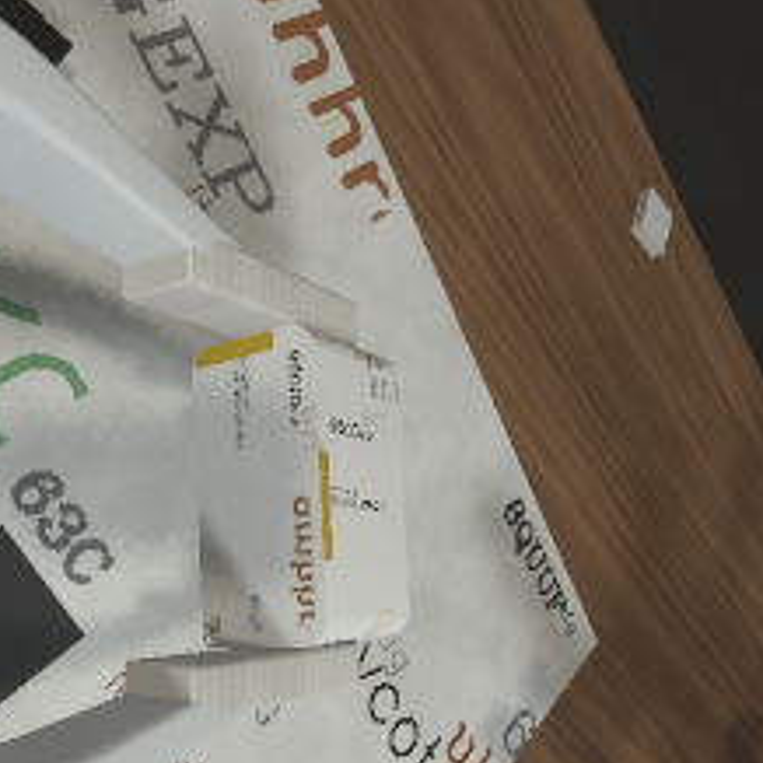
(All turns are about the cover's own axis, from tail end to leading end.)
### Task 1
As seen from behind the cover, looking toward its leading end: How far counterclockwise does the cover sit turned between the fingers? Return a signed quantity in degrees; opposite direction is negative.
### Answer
2.9

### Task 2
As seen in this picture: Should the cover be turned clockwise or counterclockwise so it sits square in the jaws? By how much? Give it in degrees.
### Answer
2.9° clockwise
